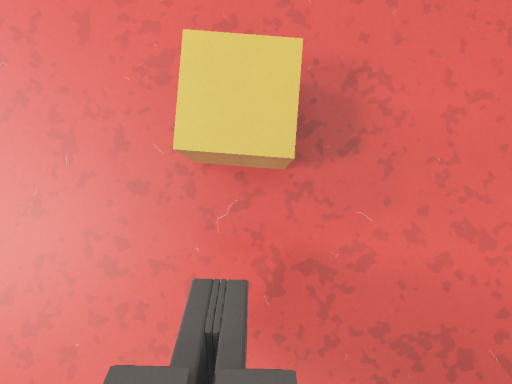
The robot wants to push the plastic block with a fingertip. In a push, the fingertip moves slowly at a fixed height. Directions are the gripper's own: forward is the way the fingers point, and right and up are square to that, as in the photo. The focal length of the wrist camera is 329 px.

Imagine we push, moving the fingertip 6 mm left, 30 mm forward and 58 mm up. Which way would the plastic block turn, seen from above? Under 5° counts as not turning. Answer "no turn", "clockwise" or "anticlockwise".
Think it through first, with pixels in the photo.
The push goes from [221, 306] to [207, 105].
In the photo, it goes mostly up.
The center of mass is at [240, 109]. Projected to the push's height, it's at [239, 97].
The push's line passes left of the center of mass.
Pushing up, left of the center of mass, turns it clockwise.
Answer: clockwise

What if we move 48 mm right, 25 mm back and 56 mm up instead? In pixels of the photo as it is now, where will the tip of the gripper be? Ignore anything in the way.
[467, 190]

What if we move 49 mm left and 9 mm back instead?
[52, 324]

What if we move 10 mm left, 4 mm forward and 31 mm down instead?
[198, 358]

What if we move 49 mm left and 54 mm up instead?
[18, 141]

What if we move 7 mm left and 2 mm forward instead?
[201, 302]
